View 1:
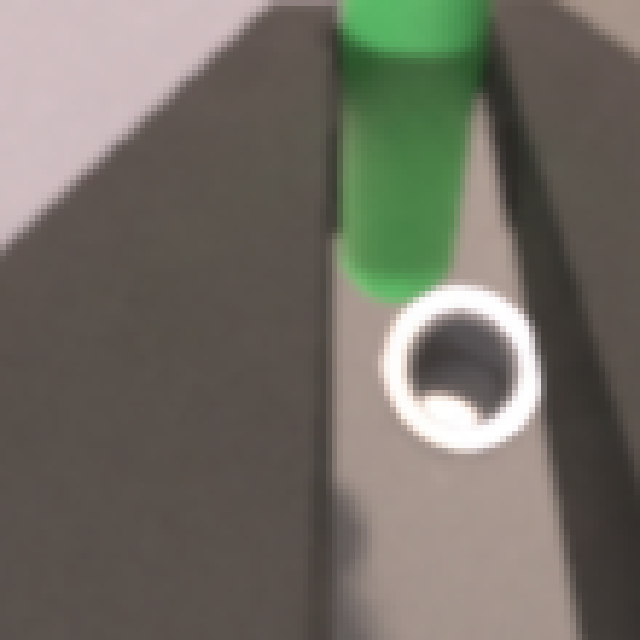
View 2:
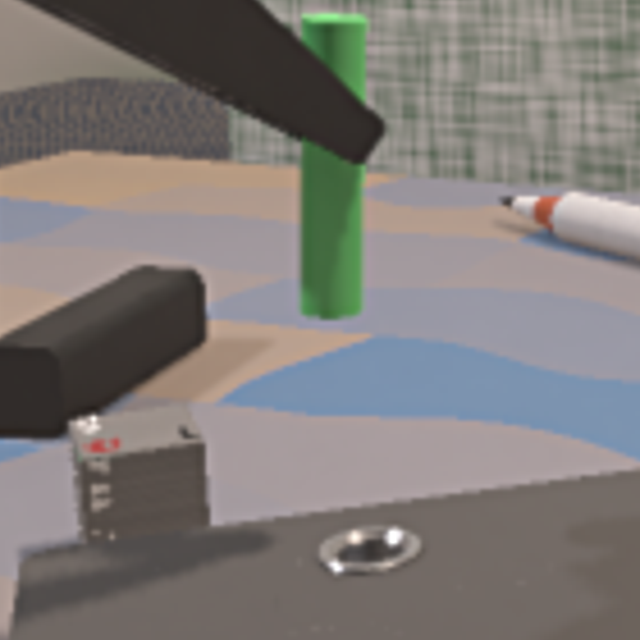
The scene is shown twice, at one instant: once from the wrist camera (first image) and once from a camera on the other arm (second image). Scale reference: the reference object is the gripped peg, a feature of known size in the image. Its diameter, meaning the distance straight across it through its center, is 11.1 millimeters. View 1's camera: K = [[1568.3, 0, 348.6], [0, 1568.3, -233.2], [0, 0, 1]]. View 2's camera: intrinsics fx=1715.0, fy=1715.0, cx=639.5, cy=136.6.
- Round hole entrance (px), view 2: [369, 546]
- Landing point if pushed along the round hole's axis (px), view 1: [393, 381]
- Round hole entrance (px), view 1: [462, 366]
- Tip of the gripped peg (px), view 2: [331, 310]
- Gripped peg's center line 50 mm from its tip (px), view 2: [334, 31]
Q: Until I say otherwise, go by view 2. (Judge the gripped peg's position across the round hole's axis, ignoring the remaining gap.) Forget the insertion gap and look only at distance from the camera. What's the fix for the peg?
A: Move it toward the camera.
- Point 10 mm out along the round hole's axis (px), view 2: [366, 493]
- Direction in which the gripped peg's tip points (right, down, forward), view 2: [-0.04, 0.98, 0.17]
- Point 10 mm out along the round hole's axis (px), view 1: [466, 338]
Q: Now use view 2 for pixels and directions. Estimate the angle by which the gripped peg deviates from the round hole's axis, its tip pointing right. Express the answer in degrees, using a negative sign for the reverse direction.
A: -4
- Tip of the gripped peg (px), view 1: [397, 246]
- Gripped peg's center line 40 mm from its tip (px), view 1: [416, 18]
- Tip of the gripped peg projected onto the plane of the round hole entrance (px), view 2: [344, 533]
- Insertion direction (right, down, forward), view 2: [0.03, 0.98, 0.18]
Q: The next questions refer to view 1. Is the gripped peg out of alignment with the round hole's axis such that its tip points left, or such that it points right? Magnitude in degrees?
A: Left, 1°
